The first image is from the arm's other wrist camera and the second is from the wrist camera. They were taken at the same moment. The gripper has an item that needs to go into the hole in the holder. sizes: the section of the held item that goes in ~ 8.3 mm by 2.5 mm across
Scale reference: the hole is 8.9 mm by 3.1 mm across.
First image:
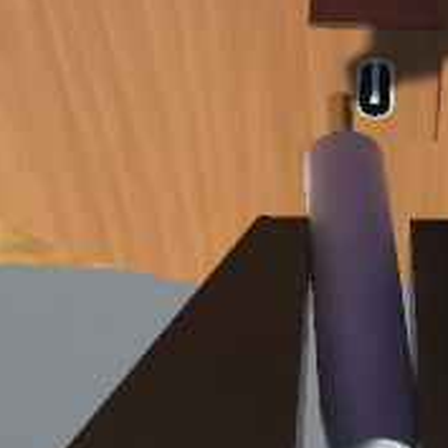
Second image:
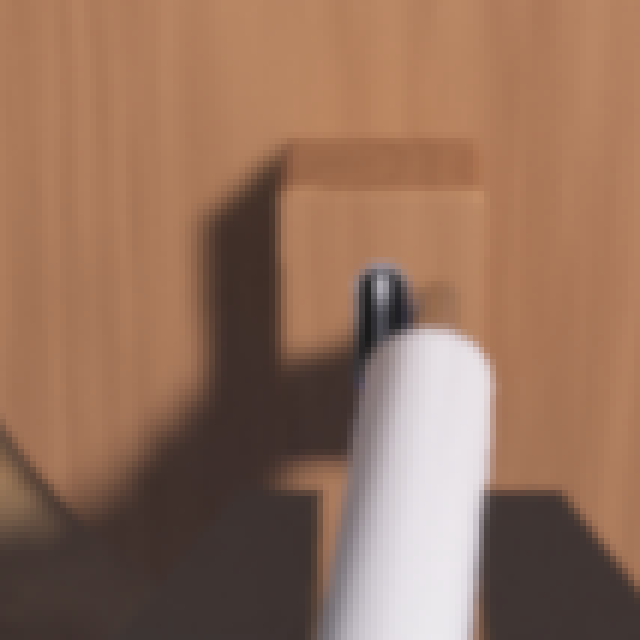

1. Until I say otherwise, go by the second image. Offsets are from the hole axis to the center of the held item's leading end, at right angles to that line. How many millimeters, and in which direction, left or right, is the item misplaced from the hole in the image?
3.7 mm, right

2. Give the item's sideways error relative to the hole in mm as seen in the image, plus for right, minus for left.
+3.7 mm

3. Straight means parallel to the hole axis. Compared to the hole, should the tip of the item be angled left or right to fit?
Left.

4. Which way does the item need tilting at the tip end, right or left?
Left

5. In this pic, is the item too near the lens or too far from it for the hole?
Too near

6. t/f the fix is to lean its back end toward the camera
true
